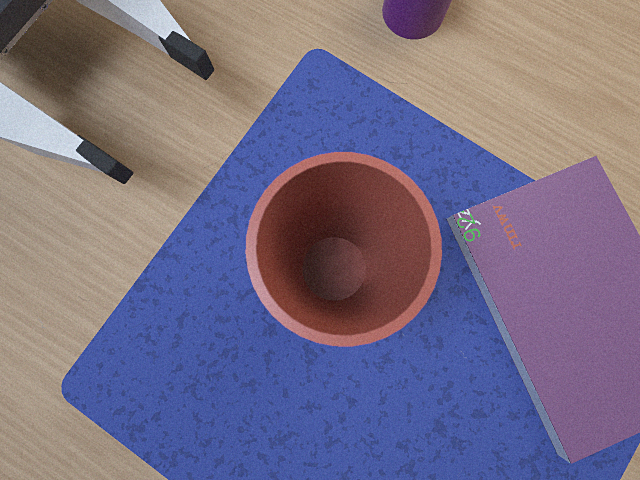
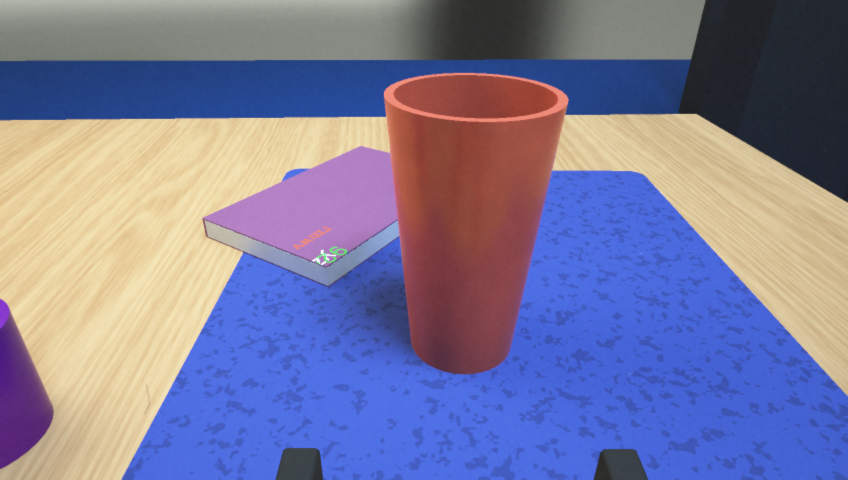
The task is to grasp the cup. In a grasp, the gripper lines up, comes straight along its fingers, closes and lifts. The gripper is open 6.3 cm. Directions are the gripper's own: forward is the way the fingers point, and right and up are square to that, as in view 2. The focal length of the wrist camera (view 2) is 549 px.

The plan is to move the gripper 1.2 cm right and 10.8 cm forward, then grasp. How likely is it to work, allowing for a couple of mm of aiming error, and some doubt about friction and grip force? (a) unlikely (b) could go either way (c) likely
c

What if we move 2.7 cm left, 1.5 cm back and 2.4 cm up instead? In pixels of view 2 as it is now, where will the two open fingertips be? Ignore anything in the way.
[154, 456] and [491, 456]

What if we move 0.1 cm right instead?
[327, 472] and [598, 473]

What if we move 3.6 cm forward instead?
[341, 366] and [560, 367]
